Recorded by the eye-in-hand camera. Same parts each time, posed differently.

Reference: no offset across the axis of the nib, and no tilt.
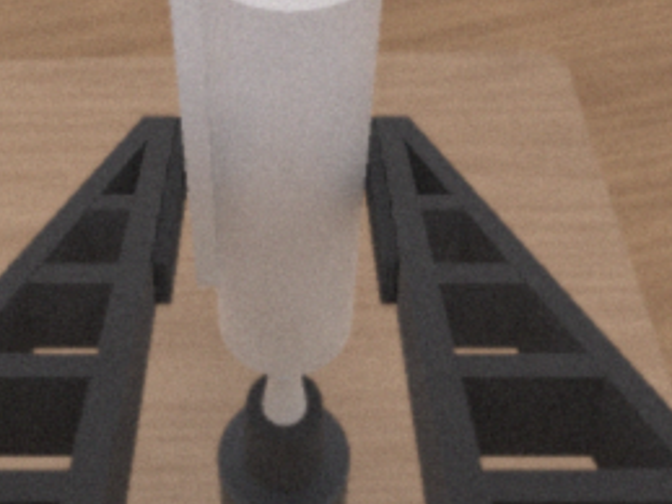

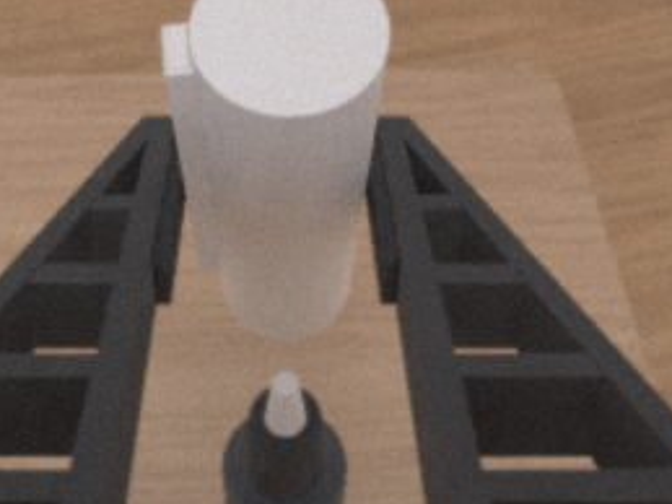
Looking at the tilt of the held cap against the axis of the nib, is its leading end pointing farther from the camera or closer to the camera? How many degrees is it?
farther, 14°

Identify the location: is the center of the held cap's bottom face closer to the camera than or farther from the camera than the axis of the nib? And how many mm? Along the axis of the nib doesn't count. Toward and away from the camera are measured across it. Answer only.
farther, 2.9 mm
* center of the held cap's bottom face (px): (285, 278)

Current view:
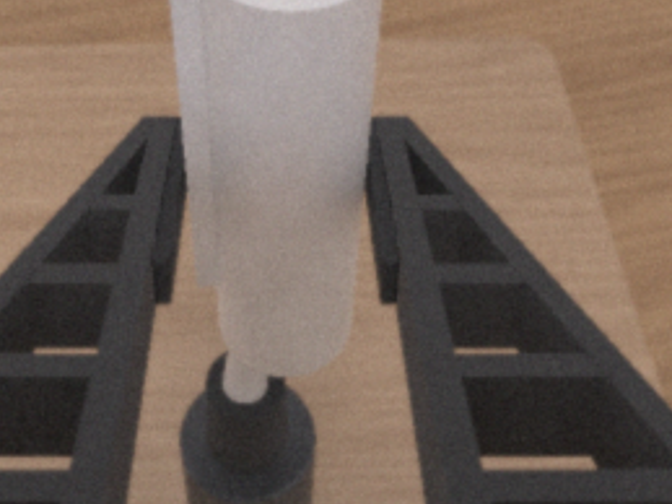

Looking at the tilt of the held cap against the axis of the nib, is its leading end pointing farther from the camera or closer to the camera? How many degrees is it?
0°

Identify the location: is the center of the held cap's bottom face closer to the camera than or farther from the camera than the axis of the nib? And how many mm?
closer, 0.3 mm
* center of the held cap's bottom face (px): (285, 318)

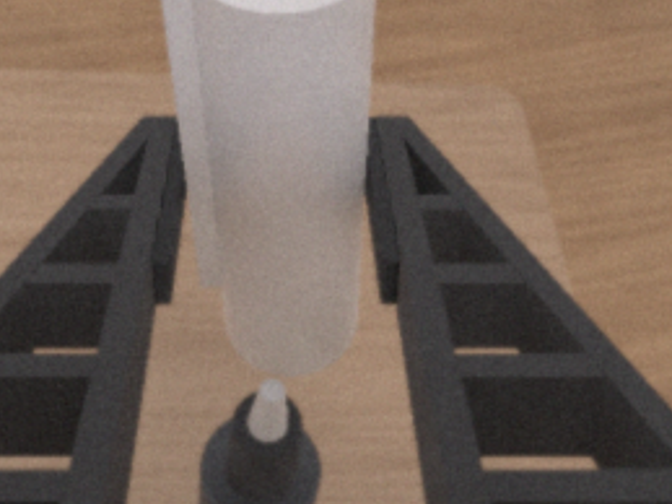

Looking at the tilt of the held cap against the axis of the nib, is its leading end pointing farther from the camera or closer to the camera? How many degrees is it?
farther, 1°

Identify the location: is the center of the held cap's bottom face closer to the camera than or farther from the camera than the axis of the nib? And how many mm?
closer, 5.0 mm
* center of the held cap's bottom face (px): (291, 317)

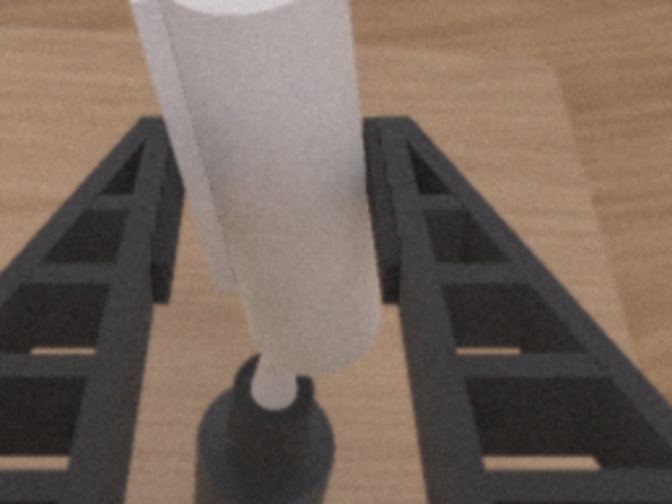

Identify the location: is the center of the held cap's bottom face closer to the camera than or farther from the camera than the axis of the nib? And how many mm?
farther, 2.5 mm
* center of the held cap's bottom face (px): (314, 316)

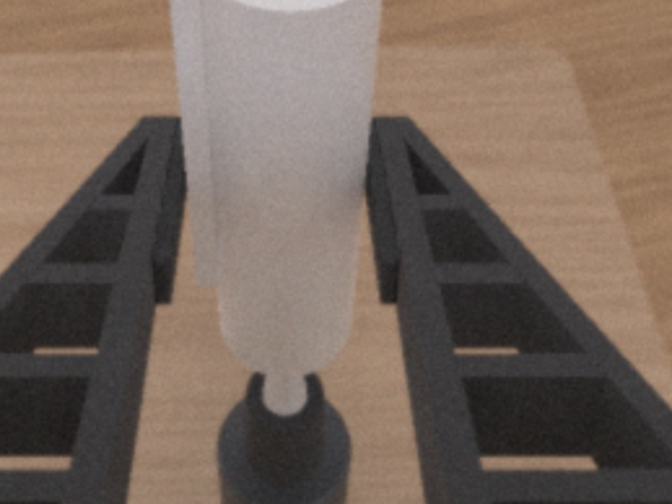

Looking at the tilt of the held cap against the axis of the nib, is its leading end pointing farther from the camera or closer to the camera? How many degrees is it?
0°

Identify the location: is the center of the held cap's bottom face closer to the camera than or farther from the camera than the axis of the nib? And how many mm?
0.0 mm
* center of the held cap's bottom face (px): (285, 318)

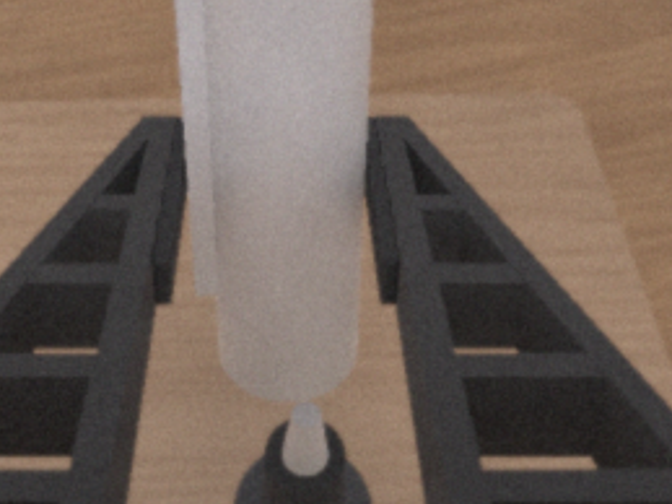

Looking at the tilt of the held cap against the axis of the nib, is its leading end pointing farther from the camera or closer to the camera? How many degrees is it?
closer, 10°

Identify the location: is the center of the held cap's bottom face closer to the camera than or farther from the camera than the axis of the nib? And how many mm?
farther, 1.2 mm
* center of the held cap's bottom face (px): (287, 348)

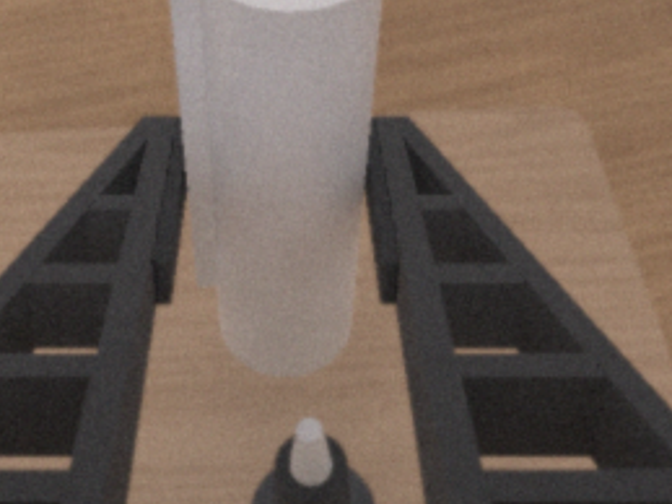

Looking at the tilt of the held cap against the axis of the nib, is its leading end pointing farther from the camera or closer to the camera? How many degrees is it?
farther, 3°

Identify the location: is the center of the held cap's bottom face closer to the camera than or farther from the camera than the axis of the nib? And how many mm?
farther, 0.9 mm
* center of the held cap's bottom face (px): (285, 318)
